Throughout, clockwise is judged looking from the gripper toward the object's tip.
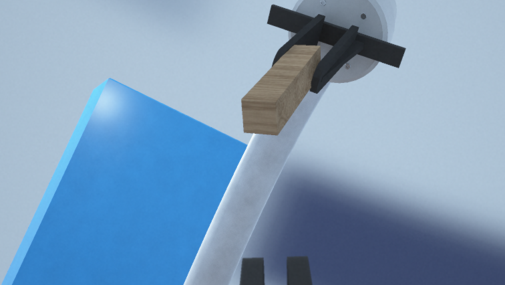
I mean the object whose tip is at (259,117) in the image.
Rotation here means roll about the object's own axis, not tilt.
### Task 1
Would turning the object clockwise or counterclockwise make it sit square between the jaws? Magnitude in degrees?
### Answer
Counterclockwise, 16°
